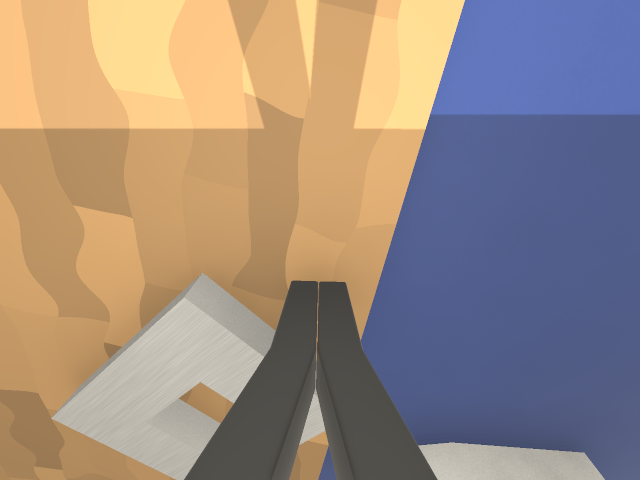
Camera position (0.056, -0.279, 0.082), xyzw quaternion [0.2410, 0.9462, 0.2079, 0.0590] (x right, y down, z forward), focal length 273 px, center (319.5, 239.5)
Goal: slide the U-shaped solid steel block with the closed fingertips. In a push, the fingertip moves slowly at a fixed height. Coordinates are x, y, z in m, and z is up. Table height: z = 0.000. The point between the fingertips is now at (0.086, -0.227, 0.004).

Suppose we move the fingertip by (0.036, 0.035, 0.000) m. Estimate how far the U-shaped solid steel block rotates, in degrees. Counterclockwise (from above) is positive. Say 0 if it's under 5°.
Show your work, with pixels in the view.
The push goes from (318, 300) to (283, 392).
In the view, it goes mostly down.
The center of mass is at (195, 395). Projected to the push's height, it's at (198, 389).
The push's line passes right of the center of mass.
Pushing down, right of the center of mass, turns it clockwise.
Answer: -23

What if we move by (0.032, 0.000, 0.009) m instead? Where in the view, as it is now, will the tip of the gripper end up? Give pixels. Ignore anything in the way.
(236, 353)

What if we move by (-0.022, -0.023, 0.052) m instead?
(370, 355)

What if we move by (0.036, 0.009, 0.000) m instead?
(248, 352)
